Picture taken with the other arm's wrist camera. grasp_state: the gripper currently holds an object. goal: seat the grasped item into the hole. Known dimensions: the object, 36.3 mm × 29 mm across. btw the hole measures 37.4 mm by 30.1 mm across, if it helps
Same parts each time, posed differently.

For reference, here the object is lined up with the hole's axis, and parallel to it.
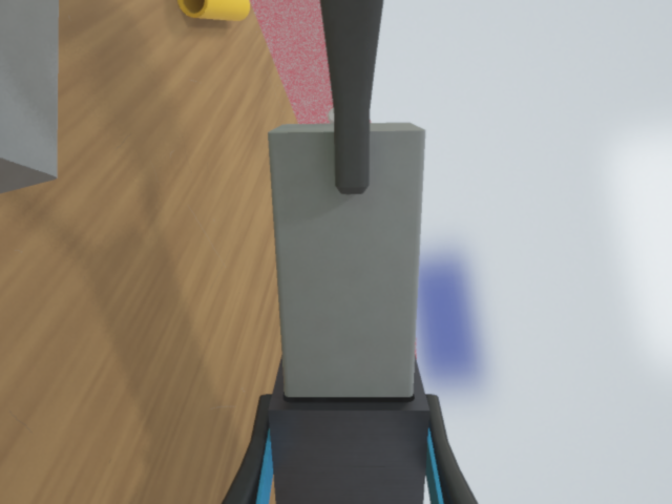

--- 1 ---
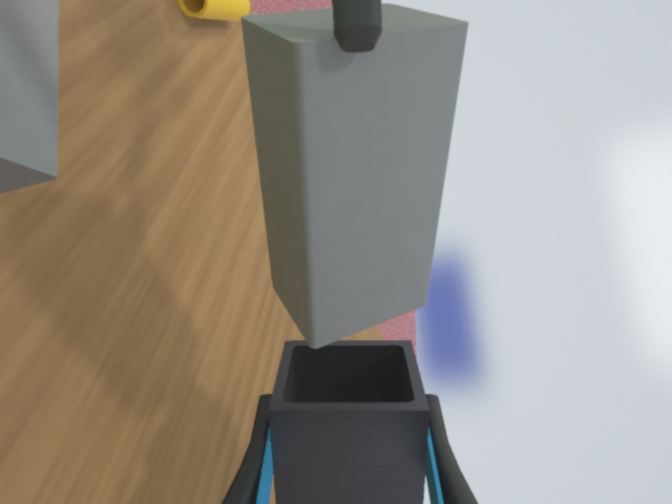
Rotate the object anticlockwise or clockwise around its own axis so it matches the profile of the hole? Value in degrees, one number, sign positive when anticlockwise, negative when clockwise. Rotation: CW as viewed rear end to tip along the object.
-29
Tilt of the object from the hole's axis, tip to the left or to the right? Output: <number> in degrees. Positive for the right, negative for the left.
-1
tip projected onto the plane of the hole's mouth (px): (348, 371)
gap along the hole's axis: 26.3 mm

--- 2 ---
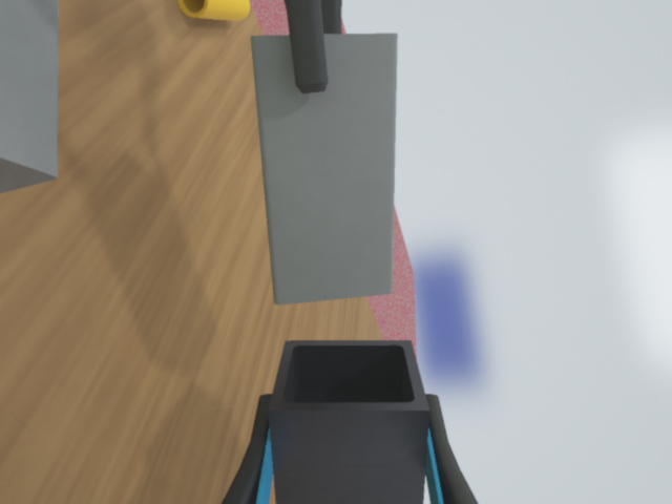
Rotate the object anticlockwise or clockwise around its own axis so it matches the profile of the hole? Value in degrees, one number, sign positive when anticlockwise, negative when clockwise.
-10
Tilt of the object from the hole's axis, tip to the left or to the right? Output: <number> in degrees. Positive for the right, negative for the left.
1
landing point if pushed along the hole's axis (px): (329, 342)
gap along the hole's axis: 23.5 mm
